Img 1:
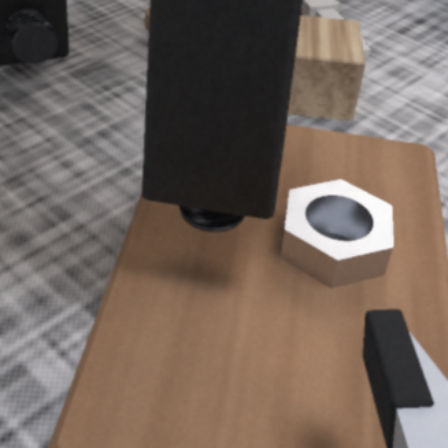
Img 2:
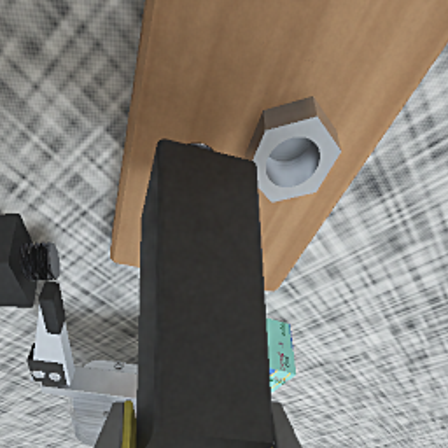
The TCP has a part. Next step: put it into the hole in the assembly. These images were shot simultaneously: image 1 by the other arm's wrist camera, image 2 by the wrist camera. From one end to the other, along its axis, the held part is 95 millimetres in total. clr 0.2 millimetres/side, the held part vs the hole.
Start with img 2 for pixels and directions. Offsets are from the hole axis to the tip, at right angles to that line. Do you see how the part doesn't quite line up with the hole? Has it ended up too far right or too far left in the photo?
It's ended up too far left.

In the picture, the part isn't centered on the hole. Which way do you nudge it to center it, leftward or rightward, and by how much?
Rightward, 29.6 mm

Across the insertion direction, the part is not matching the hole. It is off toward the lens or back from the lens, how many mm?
Toward the lens, 7.1 mm.
